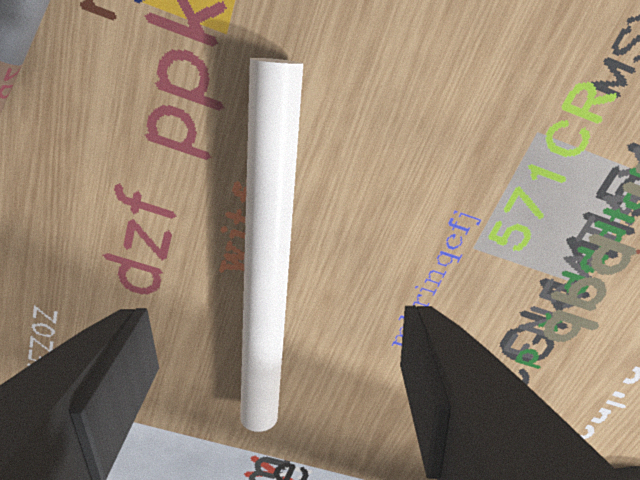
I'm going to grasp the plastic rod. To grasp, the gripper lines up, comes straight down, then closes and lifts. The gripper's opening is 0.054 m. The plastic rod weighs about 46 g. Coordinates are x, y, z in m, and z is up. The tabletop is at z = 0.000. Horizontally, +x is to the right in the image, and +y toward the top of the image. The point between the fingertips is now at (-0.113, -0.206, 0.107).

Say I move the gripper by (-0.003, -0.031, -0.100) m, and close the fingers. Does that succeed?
Yes.

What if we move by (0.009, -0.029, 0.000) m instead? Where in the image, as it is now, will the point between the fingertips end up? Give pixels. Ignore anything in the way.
(318, 432)

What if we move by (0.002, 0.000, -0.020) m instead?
(290, 290)

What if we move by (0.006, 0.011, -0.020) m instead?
(306, 252)

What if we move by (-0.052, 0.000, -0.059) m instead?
(137, 227)

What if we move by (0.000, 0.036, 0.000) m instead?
(270, 178)

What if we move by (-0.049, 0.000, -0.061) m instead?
(147, 227)

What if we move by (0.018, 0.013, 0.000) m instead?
(364, 285)

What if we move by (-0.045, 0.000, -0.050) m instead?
(148, 240)
